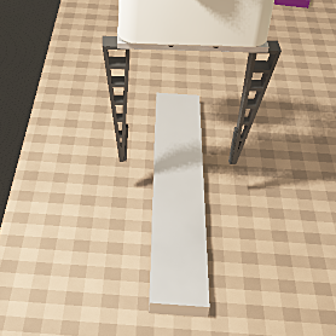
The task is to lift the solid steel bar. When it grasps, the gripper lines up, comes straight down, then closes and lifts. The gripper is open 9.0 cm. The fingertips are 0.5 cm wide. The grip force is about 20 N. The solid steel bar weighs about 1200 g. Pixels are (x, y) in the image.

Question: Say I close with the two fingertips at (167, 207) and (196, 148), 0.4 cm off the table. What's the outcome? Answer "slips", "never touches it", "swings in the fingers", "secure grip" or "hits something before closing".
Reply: hits something before closing
